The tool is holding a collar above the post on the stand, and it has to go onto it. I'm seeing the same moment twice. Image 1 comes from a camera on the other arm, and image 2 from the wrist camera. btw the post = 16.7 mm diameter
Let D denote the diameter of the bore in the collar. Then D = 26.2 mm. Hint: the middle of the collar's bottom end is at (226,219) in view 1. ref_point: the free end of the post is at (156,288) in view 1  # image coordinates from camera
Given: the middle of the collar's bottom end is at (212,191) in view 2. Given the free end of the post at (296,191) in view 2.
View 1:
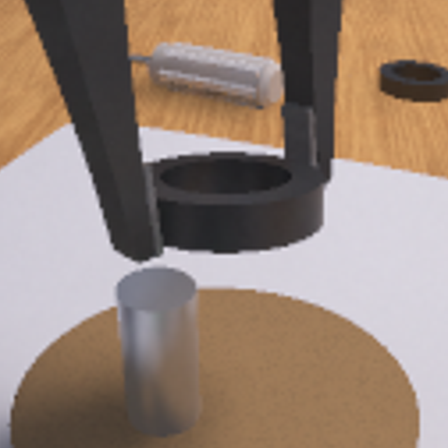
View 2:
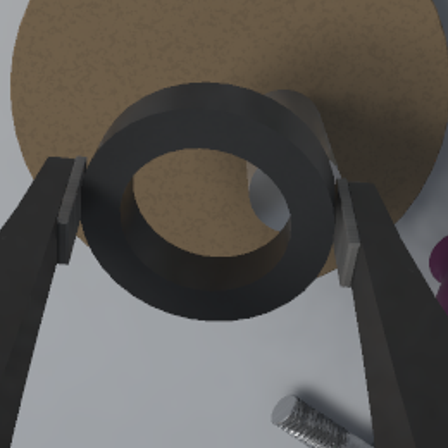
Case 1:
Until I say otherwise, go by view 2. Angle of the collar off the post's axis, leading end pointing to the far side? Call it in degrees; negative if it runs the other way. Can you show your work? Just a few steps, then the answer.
Leading end at (212,191)
10 mm back along its center line: (203,225)
If it were straight, that would be at (212,218)
The difference has a component of 6.8 px to the far side
At about 5.9 px/mm, that's 6.8 / 5.9 = 1.2 mm
Its tail end leans asin(1.2 / 10) = 7° that way, so its leading end points to the near side
Final answer: -7

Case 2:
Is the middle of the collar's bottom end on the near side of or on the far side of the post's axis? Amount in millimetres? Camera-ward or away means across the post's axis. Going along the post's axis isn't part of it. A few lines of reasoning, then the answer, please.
View 2: leading end at (212,191), post at (296,191)
View 1: leading end at (226,219), post at (156,288)
Let g be the gap along the axis, d the offset away from view 2's camera, and s the offset to the right in view 2
s ≈ -13.9 mm
In view 2 it looks -2.7 mm out along the axis: 0.42 g + 0.9 d + 0.1 s = -2.7
In view 1 it looks 13.1 mm out along the axis: 0.83 g + 0.38 d - 0.4 s = 13.1
Solving: g = 12.4 mm, d = -7.2 mm
Final answer: Near side, 7.2 mm

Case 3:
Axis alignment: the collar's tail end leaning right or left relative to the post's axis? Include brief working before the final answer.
Leading end at (212,191)
10 mm back along its center line: (203,225)
If it were straight, that would be at (212,218)
The difference has a component of 9.5 px left
At about 6.65 px/mm, that's 9.5 / 6.65 = 1.4 mm
Its tail end leans asin(1.4 / 10) = 8° that way, so its leading end points right
Final answer: Left

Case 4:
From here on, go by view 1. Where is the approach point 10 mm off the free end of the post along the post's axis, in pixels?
(153,246)

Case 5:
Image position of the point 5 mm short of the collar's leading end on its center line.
(226,196)

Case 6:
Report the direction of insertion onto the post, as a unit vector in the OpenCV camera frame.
[0.03, 0.82, 0.58]

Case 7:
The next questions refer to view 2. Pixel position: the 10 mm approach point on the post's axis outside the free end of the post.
(301,216)

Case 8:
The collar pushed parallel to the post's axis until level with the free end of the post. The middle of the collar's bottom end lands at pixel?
(213,162)

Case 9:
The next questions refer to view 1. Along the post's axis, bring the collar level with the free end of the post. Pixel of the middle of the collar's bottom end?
(226,271)
